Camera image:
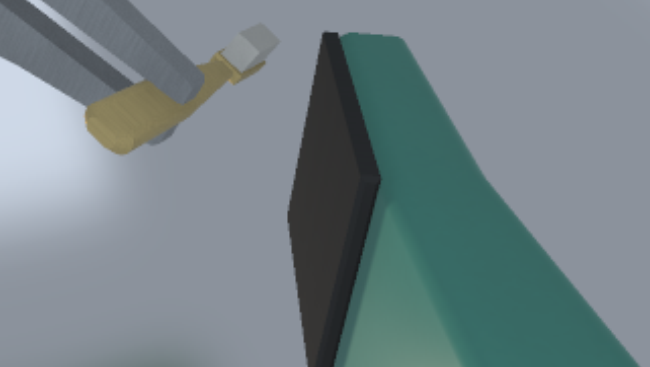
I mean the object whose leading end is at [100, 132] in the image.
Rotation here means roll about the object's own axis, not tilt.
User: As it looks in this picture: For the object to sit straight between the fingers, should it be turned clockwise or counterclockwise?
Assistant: Counterclockwise

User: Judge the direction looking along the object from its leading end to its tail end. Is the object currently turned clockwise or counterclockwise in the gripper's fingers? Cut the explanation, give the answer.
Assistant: Clockwise

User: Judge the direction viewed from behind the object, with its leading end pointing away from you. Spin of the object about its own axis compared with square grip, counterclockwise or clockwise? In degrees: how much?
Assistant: Counterclockwise, 8°

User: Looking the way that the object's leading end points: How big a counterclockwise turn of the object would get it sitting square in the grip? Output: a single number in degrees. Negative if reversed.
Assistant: -8
